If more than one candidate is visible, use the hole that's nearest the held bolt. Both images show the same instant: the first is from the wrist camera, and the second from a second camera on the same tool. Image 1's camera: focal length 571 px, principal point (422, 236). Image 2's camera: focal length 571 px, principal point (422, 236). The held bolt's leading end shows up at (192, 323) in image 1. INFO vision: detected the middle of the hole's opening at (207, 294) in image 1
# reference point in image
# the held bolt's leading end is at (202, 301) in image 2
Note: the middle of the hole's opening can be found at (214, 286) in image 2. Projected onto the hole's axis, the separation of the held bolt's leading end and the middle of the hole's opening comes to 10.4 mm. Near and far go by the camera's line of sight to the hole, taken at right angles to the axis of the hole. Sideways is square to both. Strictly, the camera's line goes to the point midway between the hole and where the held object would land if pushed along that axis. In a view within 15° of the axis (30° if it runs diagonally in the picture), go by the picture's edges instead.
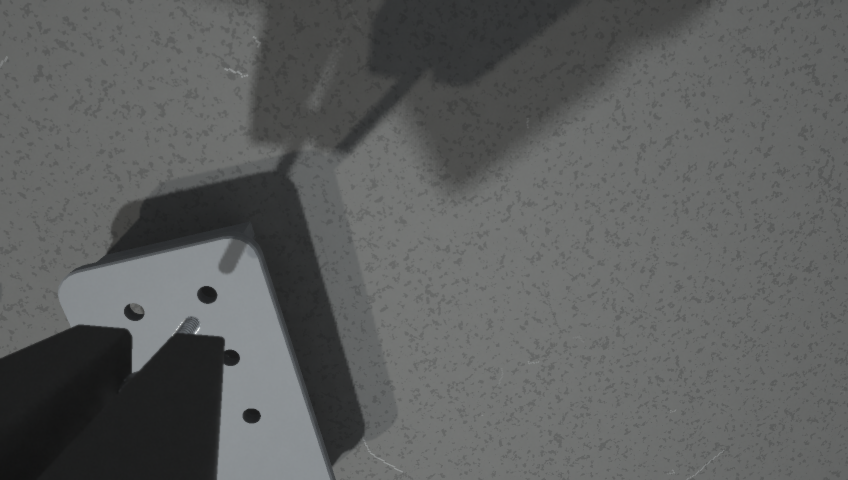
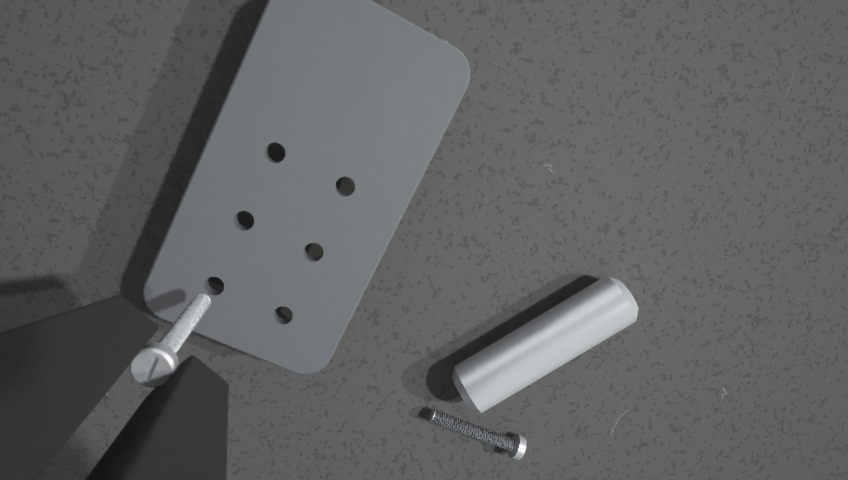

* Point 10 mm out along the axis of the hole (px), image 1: (192, 318)
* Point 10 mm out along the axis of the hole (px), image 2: (199, 303)
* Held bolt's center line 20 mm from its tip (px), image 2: (161, 355)
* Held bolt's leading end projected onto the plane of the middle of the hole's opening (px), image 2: (217, 283)
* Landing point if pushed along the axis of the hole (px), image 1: (207, 298)

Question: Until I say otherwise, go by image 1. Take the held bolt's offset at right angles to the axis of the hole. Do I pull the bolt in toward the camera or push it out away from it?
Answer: Pull it in toward the camera, 1 mm.

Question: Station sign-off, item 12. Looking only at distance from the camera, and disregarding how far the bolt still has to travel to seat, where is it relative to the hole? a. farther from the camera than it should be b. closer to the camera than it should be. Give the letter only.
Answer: a

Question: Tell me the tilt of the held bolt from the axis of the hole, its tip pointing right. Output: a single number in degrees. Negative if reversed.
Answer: 2

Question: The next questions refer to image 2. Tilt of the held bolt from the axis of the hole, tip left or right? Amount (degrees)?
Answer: Right, 1°

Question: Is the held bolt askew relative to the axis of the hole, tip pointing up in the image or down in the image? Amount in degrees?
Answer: Up, 3°

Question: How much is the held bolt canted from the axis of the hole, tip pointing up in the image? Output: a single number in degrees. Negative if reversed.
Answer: 3
